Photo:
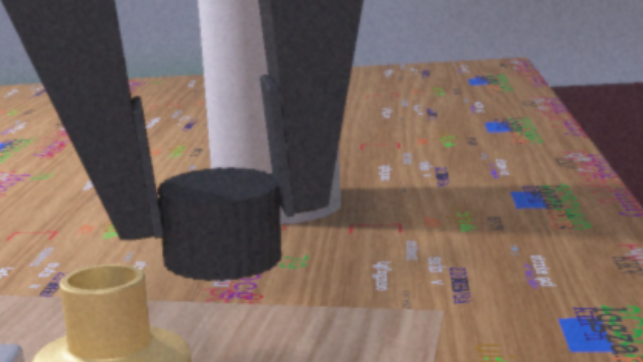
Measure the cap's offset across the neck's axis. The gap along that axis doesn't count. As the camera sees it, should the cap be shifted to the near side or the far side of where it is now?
the far side

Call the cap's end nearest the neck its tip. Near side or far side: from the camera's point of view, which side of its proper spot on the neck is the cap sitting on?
Near side

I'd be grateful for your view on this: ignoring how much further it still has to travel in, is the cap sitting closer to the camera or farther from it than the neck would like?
closer

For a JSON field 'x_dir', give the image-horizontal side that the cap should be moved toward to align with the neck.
left

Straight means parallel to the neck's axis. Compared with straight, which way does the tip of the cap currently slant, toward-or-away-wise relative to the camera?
Away from the camera

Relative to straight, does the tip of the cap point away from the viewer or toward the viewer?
away
